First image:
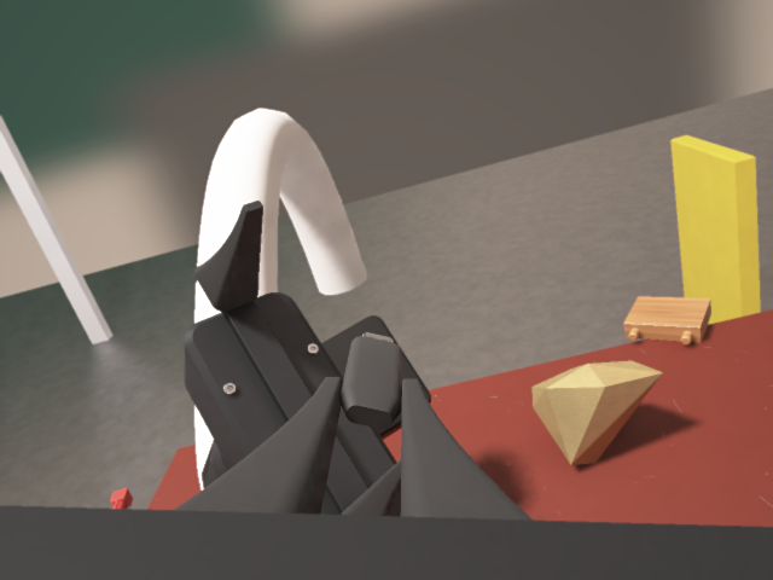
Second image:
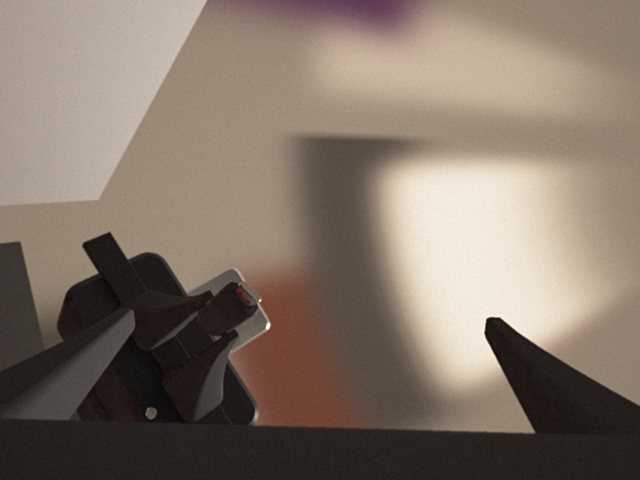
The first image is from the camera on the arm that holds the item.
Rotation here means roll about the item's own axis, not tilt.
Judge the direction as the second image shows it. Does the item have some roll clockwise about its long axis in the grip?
no

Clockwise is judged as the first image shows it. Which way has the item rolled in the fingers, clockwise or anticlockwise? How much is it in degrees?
12° clockwise
